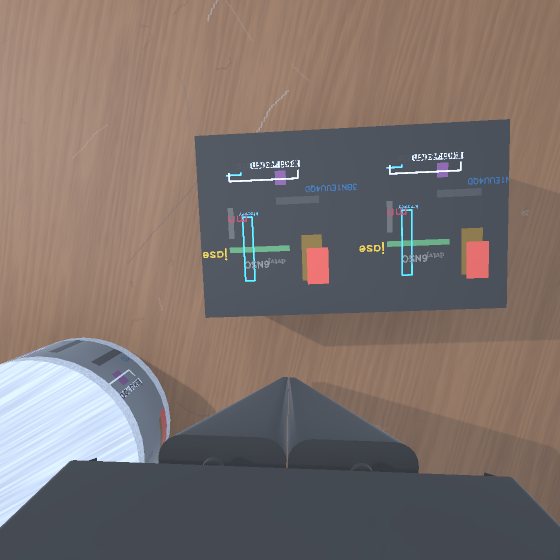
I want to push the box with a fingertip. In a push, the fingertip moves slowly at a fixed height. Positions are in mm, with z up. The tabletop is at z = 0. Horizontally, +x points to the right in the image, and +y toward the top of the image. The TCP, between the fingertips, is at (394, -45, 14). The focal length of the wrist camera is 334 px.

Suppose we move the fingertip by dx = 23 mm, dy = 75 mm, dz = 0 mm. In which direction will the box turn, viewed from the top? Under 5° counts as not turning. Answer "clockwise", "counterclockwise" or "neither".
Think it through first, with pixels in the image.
The push goes from (288, 389) to (342, 222).
In the image, it goes mostly up.
The center of mass is at (341, 227).
The push's line passes through the center of mass.
Pushing up, through the center of mass, slides it with almost no turn.
Answer: neither

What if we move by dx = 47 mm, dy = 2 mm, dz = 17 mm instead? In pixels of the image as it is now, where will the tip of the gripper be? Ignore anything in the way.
(404, 403)
